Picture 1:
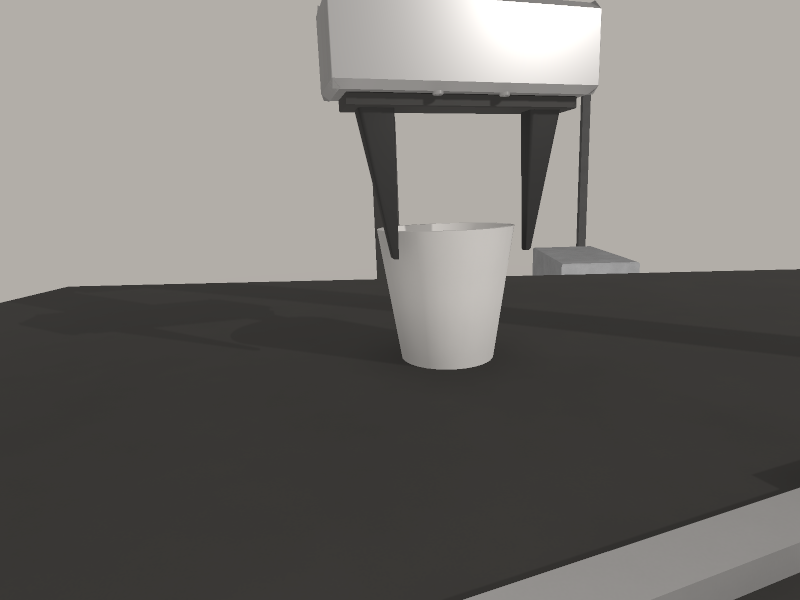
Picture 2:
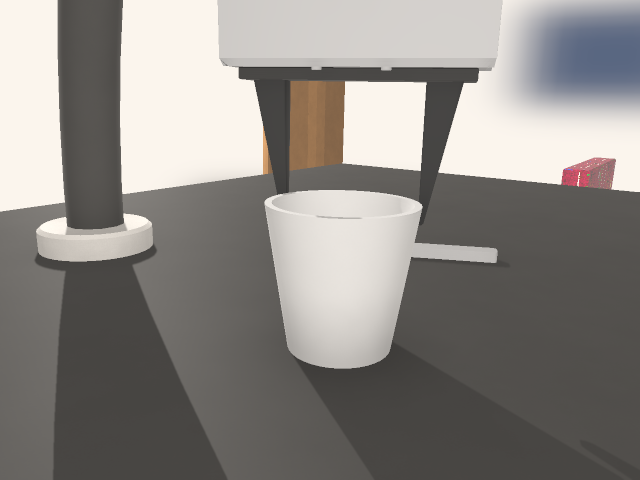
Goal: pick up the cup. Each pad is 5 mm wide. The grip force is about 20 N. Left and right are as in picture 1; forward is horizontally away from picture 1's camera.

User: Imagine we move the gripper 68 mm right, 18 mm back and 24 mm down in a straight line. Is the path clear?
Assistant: No
